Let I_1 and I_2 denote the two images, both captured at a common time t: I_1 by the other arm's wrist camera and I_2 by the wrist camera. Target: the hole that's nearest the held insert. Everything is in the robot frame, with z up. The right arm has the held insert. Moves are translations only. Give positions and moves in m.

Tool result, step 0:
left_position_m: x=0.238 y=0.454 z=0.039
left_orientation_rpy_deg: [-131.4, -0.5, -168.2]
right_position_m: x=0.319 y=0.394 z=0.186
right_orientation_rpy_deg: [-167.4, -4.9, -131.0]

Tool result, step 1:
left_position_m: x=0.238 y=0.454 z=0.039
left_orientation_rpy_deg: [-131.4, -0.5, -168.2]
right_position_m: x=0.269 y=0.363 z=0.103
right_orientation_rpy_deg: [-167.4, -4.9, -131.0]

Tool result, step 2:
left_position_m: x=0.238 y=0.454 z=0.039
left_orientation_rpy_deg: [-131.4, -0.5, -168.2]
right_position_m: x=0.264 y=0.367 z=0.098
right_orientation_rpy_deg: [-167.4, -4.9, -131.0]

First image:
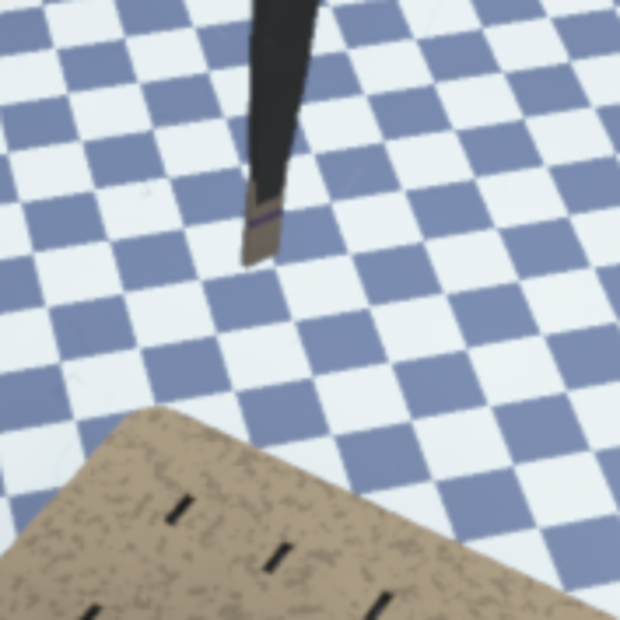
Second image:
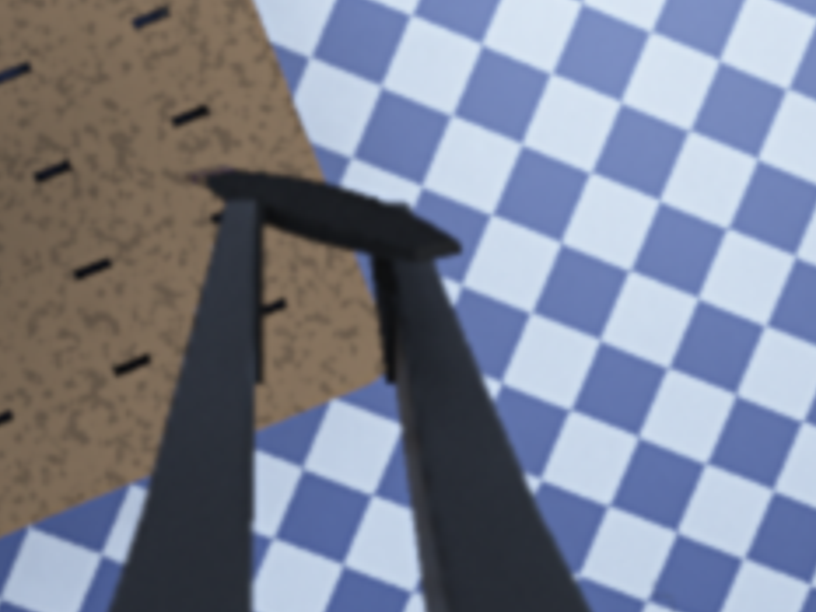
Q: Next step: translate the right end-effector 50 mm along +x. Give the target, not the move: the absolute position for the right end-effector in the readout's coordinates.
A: x=0.314 y=0.367 z=0.098
